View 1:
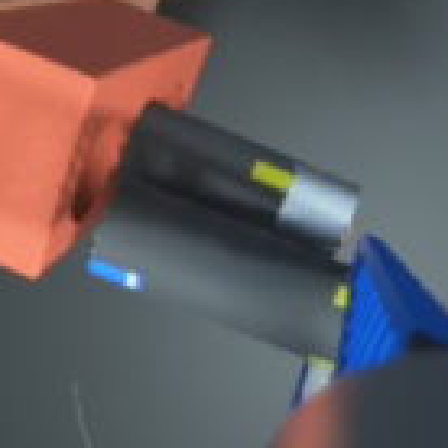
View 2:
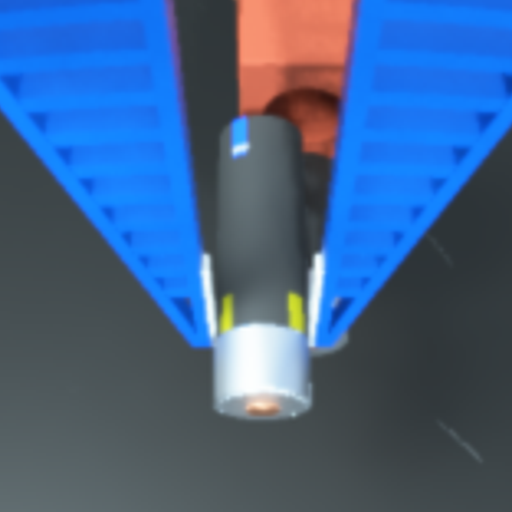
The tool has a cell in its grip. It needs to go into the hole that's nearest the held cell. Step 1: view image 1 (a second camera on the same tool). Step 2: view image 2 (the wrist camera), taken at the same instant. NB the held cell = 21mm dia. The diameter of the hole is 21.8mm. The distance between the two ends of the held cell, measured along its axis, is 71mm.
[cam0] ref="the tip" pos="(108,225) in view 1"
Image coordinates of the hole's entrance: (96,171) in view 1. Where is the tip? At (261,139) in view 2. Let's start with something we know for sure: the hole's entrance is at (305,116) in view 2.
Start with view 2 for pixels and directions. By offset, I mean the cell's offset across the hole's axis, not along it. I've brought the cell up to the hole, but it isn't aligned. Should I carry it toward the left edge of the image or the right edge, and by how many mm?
The right edge, 11.1 mm
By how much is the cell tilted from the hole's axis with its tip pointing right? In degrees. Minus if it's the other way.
0
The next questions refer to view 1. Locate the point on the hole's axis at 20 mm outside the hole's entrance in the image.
(190,209)
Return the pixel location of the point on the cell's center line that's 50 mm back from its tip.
(337,315)
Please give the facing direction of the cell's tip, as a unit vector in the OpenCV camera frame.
[-0.91, -0.36, -0.18]
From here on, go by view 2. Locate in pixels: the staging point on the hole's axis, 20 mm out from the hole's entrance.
(308,180)
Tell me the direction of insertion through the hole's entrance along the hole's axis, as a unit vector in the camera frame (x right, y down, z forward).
[0.00, -0.96, 0.27]
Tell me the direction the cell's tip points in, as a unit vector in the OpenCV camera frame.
[0.00, -0.97, 0.24]
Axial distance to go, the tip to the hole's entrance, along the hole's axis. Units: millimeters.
4.9 mm
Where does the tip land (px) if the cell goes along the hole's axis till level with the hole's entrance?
(261,124)
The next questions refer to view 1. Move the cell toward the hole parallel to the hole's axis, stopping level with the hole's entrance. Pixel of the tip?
(87,216)
